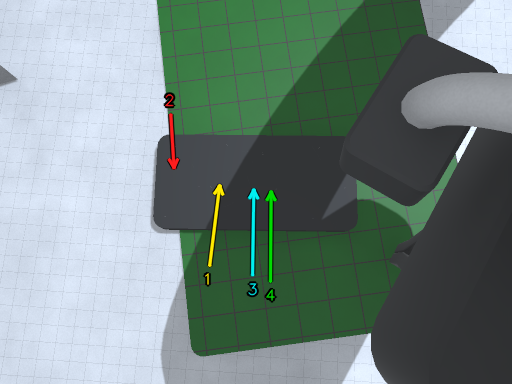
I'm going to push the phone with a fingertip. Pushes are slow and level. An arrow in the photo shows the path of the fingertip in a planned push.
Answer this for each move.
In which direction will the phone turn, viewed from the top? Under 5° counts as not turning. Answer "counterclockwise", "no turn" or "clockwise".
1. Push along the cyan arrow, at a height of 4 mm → no turn
